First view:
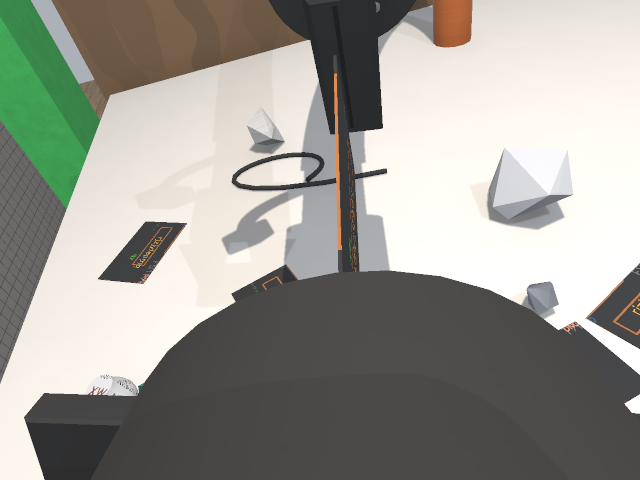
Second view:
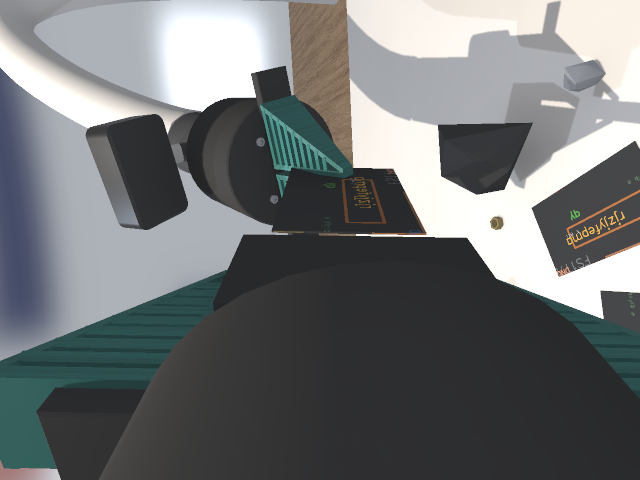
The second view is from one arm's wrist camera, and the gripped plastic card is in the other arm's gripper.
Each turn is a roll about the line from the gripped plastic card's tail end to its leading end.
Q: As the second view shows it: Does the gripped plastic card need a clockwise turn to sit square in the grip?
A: No
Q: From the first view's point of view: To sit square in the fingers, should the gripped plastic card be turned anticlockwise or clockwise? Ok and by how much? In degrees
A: Clockwise, 10 degrees
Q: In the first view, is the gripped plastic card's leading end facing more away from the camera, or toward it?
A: Away
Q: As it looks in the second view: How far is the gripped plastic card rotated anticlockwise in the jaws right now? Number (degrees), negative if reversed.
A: -10
